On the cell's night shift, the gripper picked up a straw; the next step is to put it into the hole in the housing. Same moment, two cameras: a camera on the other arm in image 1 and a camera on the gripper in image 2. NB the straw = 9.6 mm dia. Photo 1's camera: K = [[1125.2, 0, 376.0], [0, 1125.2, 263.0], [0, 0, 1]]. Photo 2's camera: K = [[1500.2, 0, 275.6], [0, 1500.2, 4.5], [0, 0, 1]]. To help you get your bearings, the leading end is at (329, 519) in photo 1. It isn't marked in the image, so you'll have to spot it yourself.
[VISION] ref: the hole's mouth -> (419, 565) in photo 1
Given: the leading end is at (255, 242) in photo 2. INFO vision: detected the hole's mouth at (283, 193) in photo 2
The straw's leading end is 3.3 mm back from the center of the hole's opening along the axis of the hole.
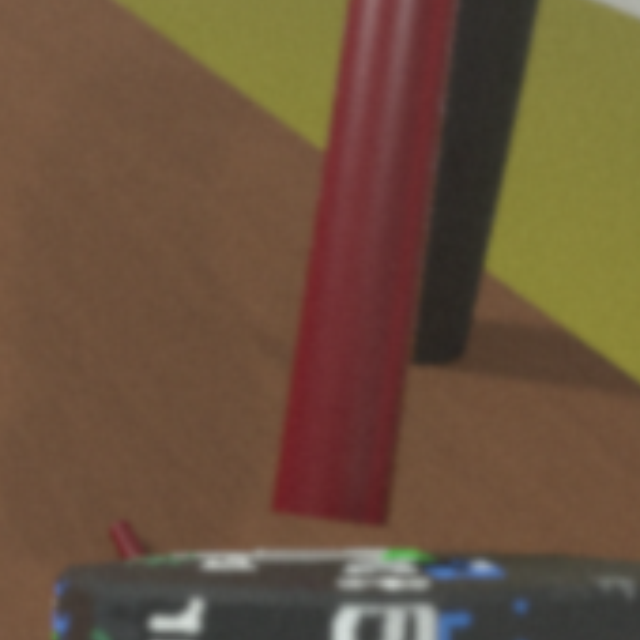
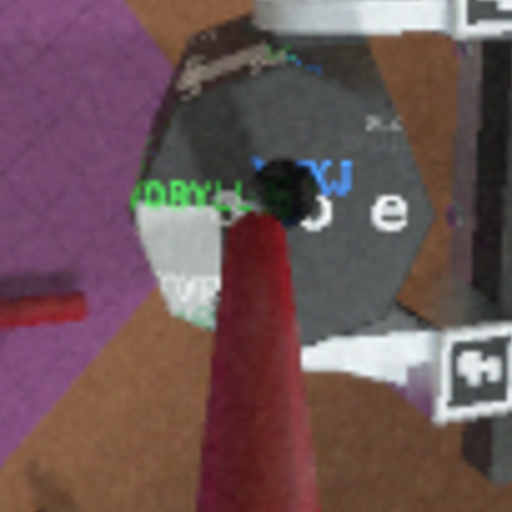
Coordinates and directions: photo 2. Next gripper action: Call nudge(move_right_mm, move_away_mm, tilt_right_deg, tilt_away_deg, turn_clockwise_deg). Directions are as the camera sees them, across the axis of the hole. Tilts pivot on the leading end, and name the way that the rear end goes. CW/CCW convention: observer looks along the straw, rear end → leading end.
nudge(4.6, -6.7, 0, 8, 0)
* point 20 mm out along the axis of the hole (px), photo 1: (417, 304)
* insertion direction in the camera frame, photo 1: [0.00, 0.98, -0.20]
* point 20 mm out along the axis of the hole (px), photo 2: (286, 232)
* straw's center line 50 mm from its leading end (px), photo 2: (256, 316)
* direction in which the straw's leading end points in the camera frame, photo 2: [-0.01, -0.02, 1.00]
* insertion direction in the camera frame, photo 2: [-0.02, -0.15, 0.99]
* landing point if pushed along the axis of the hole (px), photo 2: (255, 236)
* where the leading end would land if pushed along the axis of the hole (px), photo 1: (328, 562)
